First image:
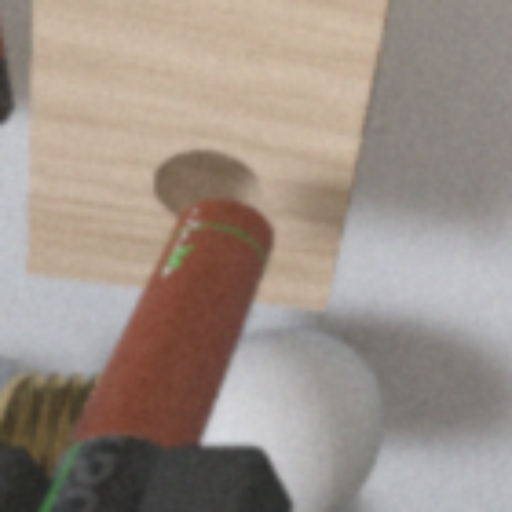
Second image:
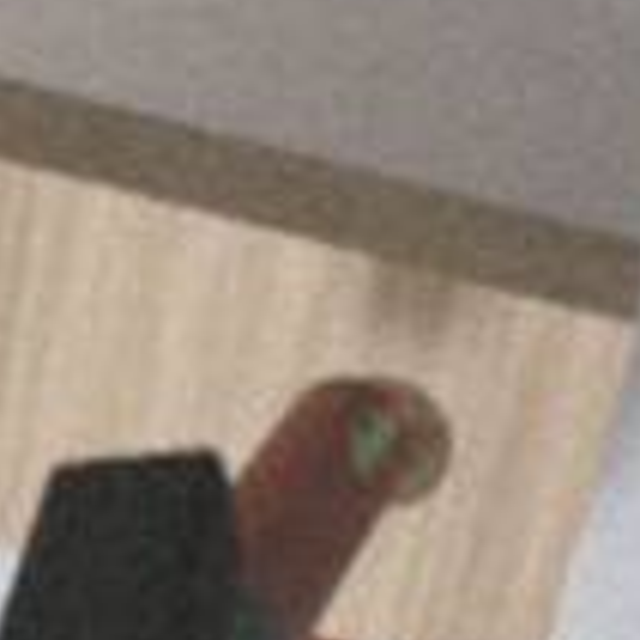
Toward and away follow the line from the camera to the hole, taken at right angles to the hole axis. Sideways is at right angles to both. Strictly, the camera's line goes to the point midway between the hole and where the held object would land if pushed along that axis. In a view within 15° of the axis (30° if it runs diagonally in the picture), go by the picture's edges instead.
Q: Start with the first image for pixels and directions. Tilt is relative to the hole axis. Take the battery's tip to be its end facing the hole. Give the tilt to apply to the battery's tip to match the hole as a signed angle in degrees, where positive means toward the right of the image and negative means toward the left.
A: -2.5°
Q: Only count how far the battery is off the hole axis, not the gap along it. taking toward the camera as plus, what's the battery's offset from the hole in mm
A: +2.4 mm
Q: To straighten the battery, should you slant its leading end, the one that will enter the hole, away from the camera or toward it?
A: toward
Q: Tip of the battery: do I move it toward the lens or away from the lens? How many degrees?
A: Toward the lens, 4.5°
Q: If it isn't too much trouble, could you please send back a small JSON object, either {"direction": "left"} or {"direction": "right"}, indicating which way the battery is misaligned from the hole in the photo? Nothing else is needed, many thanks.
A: {"direction": "right"}
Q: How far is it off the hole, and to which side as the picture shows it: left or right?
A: 3.4 mm to the right
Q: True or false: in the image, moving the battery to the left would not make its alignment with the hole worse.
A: True
